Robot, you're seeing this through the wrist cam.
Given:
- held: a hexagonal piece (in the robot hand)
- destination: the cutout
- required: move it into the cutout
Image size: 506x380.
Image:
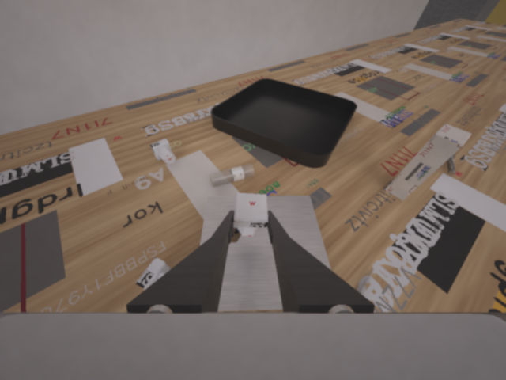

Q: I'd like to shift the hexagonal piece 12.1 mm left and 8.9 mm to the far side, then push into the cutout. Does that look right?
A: No. Tilt the hexagonal piece's back end 4° left, pivoting on its bottom. Then make that move, and slide it straight in.
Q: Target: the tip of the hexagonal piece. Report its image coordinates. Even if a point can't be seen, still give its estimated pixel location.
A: (247, 228)
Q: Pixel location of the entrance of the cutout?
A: (231, 234)
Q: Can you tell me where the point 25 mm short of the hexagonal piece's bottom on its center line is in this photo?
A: (250, 209)
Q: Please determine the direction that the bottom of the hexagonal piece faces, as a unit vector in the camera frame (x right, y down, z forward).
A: [-0.09, 0.63, 0.77]
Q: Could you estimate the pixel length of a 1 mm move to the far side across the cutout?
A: 1.1
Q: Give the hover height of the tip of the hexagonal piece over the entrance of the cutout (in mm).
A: 25.4 mm
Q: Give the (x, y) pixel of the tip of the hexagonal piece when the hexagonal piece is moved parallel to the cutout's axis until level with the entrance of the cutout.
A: (247, 243)
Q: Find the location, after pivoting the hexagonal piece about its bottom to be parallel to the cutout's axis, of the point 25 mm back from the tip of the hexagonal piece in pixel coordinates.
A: (247, 208)
